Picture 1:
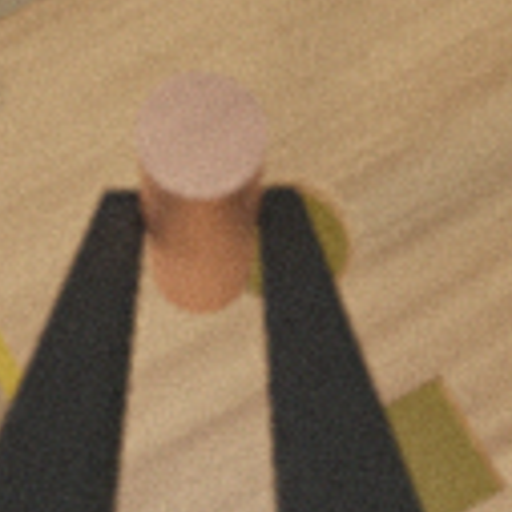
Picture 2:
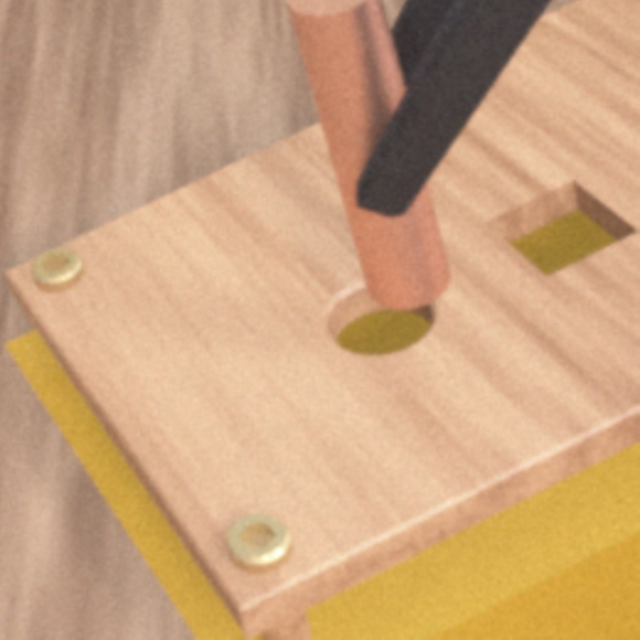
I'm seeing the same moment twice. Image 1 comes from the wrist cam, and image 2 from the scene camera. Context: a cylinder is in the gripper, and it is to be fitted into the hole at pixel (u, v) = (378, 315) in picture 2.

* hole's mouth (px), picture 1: (288, 239)
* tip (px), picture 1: (201, 264)
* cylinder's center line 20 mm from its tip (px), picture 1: (201, 203)
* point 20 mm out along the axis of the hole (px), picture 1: (297, 188)
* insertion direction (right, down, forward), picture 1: [0.01, 0.21, 0.98]
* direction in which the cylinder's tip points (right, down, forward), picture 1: [0.00, 0.25, 0.97]
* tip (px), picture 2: (408, 280)
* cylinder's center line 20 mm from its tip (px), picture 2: (369, 131)
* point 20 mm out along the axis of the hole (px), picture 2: (347, 178)
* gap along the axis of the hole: 12 mm
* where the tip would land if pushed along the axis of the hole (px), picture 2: (425, 361)
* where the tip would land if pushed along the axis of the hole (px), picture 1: (202, 289)
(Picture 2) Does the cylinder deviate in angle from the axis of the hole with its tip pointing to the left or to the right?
right
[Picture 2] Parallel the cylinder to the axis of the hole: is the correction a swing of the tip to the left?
yes
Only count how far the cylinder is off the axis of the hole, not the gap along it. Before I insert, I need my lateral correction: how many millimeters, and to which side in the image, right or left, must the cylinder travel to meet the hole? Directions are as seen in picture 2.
4 mm, left
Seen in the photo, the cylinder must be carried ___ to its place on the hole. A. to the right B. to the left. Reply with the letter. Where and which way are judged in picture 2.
B
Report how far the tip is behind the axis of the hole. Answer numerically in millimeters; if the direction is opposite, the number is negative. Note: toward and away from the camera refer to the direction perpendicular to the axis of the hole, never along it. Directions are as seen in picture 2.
-8
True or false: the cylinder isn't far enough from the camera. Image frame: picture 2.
True
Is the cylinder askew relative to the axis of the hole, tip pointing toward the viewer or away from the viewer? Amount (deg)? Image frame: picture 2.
0.8 degrees toward
